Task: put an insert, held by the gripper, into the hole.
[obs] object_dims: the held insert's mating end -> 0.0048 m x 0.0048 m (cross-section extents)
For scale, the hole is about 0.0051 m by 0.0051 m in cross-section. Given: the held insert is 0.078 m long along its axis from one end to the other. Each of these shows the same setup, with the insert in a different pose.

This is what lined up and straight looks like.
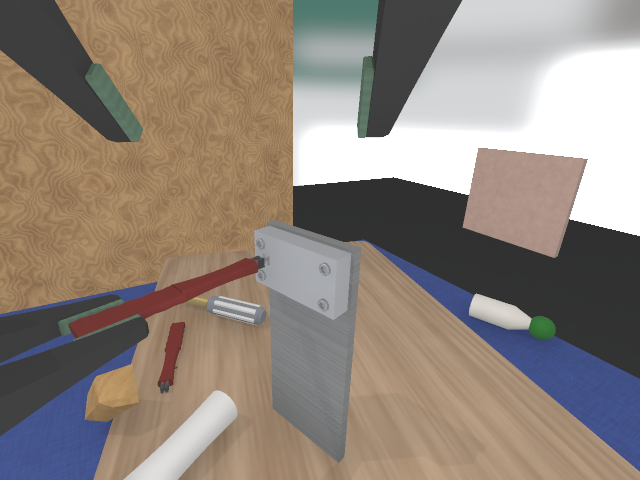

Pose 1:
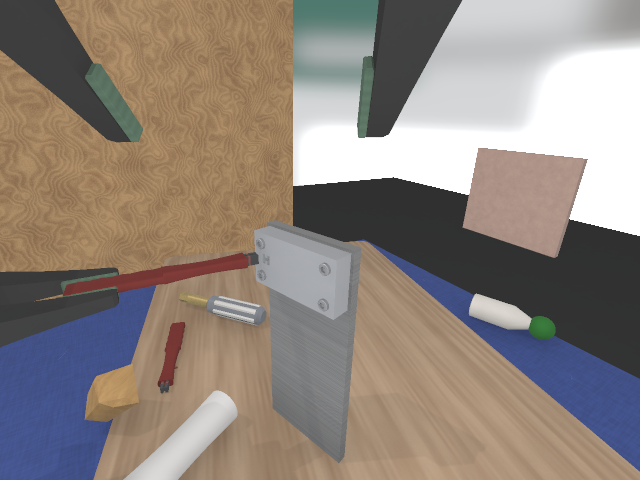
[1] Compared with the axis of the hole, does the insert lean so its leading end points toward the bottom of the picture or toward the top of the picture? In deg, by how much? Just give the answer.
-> down, 10°
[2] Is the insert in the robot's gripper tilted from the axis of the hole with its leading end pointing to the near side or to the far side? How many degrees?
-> near side, 18°
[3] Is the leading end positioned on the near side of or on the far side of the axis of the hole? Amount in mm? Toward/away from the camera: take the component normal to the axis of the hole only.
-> far side, 3.5 mm
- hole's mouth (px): (265, 259)

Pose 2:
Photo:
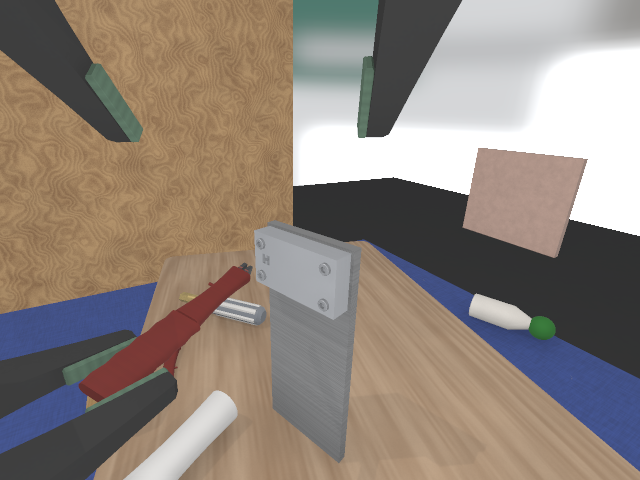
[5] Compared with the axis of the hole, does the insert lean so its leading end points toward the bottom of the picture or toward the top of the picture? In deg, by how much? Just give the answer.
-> up, 12°
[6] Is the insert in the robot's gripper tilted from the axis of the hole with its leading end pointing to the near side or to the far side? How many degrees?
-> far side, 18°
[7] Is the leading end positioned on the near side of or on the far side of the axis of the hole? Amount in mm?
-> near side, 0.7 mm
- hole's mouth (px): (265, 259)

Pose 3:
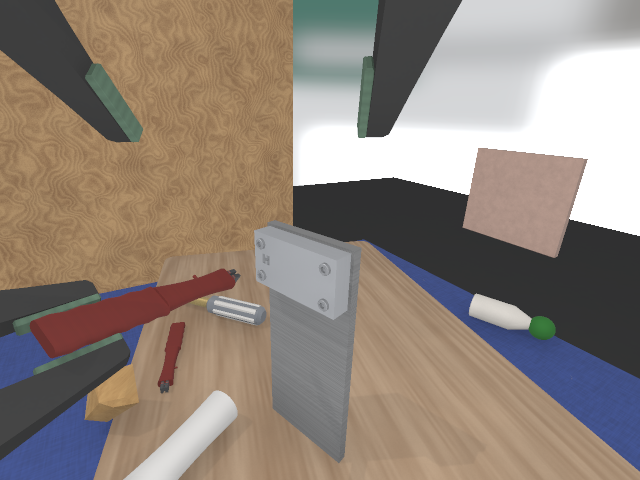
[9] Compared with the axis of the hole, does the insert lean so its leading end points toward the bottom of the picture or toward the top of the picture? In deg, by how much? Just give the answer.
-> down, 2°
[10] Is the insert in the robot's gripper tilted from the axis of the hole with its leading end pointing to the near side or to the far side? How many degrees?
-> far side, 21°
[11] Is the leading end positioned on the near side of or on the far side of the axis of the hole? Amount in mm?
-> far side, 3.2 mm
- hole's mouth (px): (265, 259)

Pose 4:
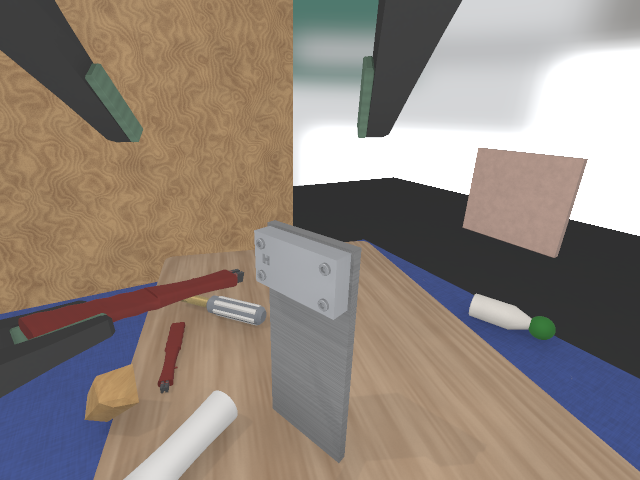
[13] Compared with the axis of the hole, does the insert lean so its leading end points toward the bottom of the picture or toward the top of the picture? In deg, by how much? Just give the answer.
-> down, 6°
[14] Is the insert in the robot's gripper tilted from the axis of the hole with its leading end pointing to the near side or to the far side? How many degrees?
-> far side, 11°
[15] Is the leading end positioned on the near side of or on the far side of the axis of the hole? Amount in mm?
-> far side, 2.0 mm
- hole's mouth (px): (265, 259)

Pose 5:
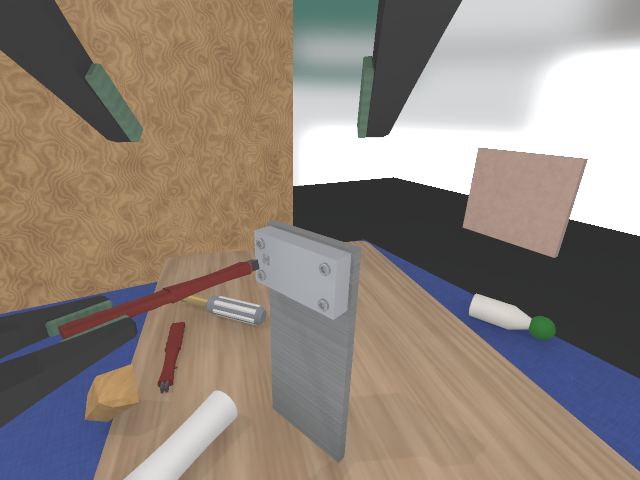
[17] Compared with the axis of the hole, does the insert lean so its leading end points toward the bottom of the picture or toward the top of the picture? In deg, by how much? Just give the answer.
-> down, 1°
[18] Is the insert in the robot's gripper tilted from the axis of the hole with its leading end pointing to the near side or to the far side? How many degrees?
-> near side, 2°
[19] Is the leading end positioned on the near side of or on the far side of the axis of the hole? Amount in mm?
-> far side, 1.6 mm
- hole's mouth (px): (265, 259)

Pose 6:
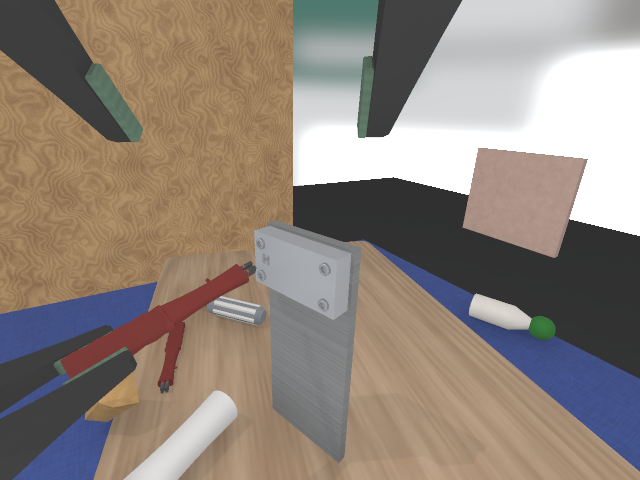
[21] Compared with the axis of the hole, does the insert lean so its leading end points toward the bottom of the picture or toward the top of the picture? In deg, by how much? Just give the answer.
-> up, 8°
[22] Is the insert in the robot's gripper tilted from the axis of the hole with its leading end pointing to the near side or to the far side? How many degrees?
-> near side, 8°
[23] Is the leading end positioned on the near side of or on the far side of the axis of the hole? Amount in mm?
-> far side, 0.4 mm
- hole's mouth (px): (265, 259)

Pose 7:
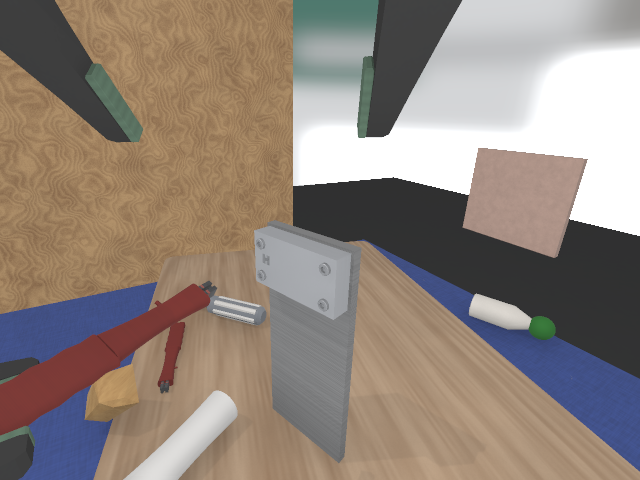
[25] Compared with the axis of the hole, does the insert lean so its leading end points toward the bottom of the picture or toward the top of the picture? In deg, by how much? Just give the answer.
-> up, 7°
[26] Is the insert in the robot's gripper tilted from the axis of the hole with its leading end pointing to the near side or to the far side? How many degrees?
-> far side, 14°
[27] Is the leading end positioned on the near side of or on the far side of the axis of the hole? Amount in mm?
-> near side, 9.0 mm
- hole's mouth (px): (265, 259)
